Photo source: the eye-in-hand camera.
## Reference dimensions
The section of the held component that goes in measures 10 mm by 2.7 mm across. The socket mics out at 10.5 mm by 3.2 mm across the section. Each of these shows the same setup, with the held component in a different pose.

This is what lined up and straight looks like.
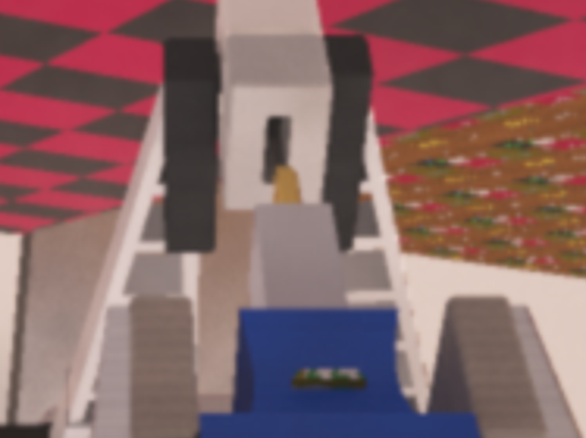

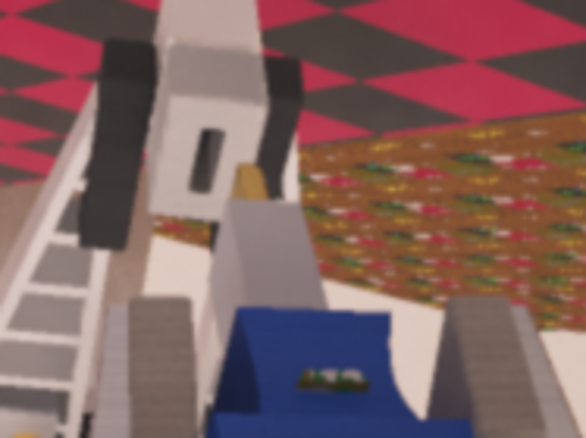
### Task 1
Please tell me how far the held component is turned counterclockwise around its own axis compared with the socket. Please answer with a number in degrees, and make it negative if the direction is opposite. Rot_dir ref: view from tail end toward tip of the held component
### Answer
1

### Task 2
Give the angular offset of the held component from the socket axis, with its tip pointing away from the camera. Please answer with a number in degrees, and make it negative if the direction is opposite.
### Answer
-1

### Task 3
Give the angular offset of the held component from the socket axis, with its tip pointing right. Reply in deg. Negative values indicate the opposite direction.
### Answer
-5

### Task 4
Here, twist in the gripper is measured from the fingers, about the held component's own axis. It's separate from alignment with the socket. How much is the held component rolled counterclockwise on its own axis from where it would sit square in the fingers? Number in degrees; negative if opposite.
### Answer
-8

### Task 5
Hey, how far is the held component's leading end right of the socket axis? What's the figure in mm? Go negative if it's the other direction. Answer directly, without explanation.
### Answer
3.8

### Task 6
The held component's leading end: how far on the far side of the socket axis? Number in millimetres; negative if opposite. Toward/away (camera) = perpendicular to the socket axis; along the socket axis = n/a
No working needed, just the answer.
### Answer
-4.2

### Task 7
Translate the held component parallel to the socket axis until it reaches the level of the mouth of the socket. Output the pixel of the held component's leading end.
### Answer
(234, 132)

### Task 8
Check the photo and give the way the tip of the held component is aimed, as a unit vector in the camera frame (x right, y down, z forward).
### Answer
[-0.09, -0.65, 0.76]

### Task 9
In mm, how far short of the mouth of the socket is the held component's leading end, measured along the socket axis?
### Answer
10.6 mm

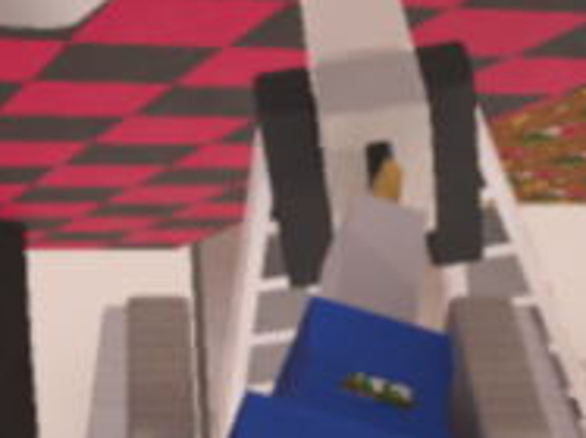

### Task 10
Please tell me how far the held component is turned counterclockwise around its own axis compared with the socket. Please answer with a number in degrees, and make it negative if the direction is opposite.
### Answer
-22

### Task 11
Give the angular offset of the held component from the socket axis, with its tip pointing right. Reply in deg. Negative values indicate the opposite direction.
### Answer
13

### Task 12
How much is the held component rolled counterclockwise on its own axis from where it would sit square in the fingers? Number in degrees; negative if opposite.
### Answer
-11

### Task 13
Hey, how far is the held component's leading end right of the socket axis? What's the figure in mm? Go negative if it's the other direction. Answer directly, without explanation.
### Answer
0.0

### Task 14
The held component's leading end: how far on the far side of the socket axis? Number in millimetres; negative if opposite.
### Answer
0.1

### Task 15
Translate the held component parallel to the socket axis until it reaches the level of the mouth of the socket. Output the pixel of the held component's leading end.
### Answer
(381, 177)

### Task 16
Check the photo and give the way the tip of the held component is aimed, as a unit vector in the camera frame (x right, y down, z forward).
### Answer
[0.22, -0.66, 0.72]

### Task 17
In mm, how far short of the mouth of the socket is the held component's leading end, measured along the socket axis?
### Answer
1.0 mm

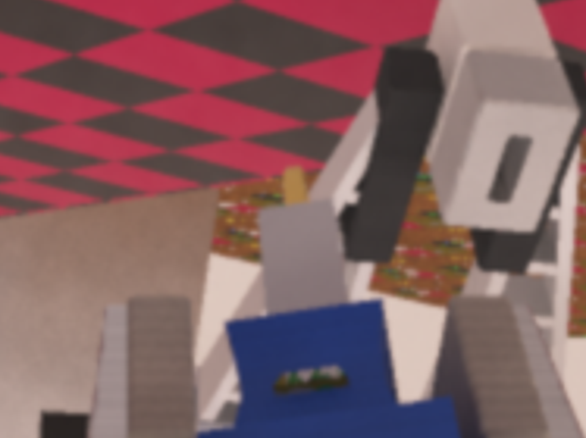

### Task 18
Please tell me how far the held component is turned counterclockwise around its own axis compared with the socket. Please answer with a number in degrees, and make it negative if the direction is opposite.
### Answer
19

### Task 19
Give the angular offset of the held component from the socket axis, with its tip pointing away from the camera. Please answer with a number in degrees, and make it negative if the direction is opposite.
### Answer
0

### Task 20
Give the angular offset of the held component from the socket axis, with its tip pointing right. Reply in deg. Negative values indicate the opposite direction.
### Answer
1

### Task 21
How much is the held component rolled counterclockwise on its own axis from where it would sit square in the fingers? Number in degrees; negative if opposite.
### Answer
13

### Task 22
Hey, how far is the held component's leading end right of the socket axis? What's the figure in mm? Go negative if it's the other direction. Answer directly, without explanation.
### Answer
-25.1

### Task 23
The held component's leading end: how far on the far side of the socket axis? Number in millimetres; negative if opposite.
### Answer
-9.7

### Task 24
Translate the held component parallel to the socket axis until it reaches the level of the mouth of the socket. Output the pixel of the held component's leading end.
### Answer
(292, 155)

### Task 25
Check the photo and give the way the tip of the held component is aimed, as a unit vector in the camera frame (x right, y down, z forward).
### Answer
[0.02, -0.63, 0.77]

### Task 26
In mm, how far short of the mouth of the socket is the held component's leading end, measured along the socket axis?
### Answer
6.9 mm
